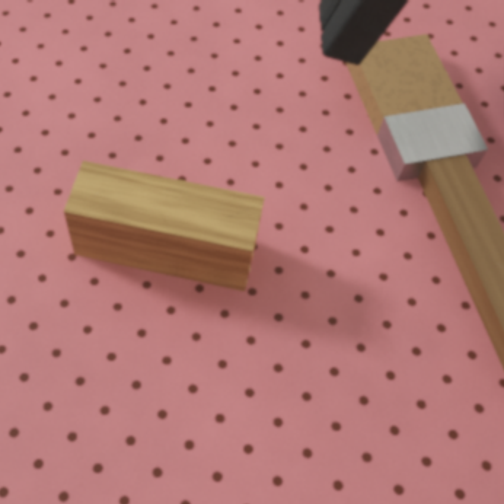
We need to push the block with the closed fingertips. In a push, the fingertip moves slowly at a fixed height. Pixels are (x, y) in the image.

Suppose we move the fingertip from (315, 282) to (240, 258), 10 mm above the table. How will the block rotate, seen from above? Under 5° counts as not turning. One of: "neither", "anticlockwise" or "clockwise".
neither
